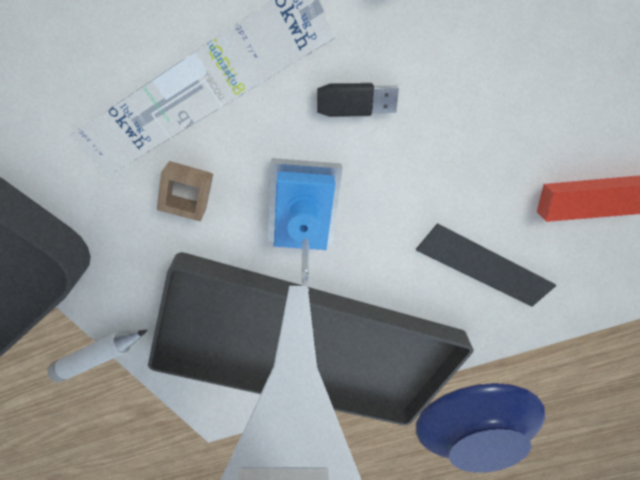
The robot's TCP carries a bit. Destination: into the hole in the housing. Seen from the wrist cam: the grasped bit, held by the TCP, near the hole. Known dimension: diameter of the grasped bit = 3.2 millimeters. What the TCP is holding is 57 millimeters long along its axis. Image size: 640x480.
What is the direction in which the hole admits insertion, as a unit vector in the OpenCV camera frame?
[0.00, -0.56, 0.83]
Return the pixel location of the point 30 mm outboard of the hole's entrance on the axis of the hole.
x=303, y=265
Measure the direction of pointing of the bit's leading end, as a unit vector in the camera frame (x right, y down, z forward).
[0.00, -0.55, 0.84]
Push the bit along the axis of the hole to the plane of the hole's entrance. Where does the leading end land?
x=305, y=232
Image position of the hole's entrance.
x=303, y=228
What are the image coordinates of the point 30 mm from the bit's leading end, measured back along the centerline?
x=305, y=279
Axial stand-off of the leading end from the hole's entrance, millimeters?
7.5 mm
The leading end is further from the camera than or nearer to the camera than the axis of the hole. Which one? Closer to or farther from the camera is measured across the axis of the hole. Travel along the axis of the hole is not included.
Further
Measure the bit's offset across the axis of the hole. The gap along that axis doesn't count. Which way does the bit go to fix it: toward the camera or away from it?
Toward the camera, 2.4 mm.
